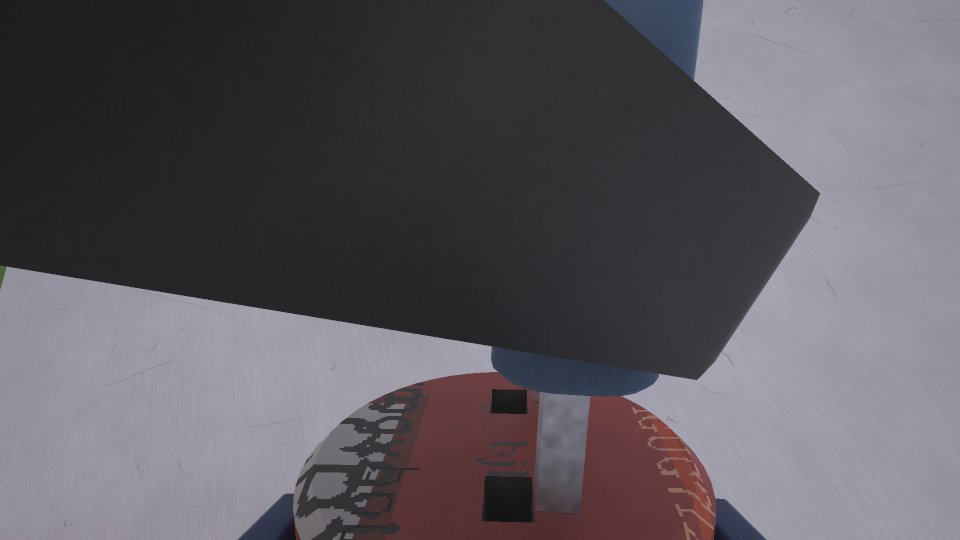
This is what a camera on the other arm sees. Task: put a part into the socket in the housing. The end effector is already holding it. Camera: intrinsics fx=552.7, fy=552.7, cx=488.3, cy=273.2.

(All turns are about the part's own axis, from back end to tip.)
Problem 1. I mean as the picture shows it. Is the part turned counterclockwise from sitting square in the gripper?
No
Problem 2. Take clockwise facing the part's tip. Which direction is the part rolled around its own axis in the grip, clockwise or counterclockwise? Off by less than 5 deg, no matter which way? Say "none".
Counterclockwise
